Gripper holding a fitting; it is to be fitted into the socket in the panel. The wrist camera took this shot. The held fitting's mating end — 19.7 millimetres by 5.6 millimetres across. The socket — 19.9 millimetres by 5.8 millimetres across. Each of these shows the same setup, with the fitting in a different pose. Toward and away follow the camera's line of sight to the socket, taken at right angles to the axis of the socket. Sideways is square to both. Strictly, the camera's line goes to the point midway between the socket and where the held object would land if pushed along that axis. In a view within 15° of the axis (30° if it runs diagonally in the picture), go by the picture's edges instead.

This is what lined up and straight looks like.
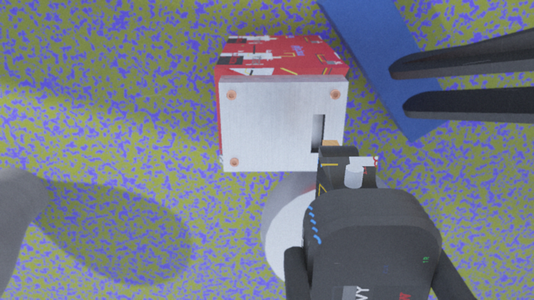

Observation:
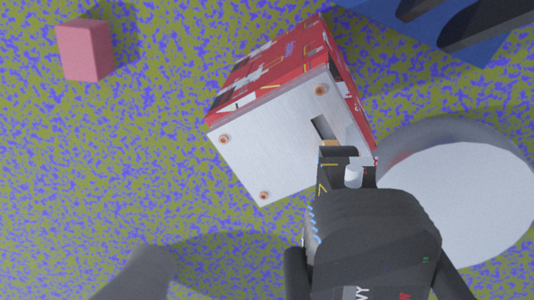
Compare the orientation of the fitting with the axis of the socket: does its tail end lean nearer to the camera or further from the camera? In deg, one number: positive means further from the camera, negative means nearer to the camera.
-3

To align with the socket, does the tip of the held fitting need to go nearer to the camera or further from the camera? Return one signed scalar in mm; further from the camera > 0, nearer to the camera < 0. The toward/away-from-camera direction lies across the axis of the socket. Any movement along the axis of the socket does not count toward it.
-6

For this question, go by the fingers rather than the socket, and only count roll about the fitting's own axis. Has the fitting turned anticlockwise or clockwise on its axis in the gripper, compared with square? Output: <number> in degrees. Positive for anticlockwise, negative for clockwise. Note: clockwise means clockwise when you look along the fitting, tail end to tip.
0

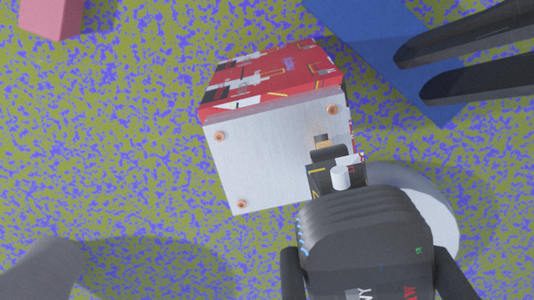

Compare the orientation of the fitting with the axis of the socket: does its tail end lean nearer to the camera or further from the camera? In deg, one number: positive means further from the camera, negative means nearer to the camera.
0

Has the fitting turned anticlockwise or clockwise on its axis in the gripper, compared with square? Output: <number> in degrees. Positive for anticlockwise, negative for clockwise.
14

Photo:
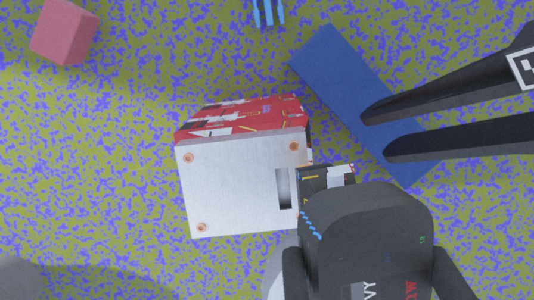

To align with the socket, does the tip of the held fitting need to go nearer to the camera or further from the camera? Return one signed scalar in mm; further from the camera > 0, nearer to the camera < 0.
4

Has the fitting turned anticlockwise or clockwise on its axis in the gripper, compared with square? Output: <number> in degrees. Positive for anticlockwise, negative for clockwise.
6

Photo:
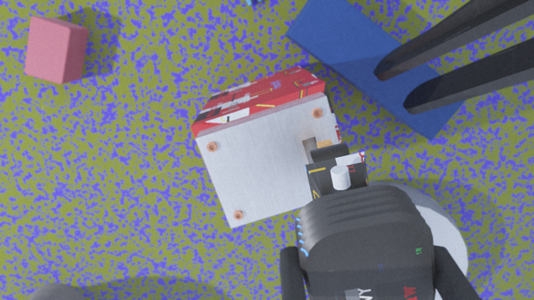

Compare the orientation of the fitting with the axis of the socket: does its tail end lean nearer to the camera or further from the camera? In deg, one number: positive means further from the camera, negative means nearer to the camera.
7

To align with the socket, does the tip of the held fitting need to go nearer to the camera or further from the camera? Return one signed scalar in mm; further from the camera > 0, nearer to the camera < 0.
1

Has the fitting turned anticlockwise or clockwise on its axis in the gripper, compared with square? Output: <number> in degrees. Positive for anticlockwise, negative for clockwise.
14
